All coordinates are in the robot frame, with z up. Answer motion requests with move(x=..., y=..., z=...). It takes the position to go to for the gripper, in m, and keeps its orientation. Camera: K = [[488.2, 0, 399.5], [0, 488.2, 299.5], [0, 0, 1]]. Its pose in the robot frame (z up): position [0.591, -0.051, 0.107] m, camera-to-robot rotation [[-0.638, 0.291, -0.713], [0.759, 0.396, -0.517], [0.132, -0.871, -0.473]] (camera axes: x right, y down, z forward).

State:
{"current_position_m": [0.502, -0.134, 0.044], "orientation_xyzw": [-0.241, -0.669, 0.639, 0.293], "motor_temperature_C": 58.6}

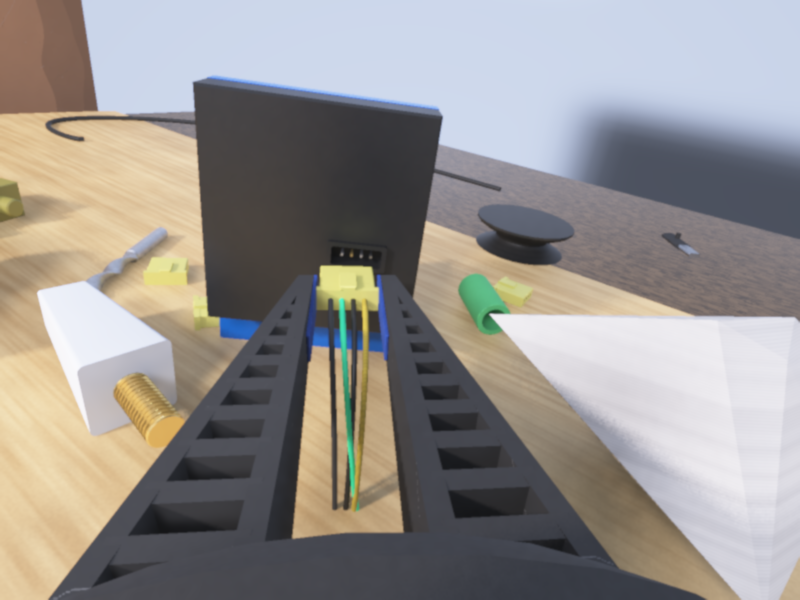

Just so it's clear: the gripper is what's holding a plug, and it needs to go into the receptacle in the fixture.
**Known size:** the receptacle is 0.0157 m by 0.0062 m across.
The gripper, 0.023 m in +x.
move(x=0.525, y=-0.134, z=0.044)
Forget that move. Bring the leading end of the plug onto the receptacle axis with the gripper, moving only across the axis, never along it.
move(x=0.500, y=-0.132, z=0.046)
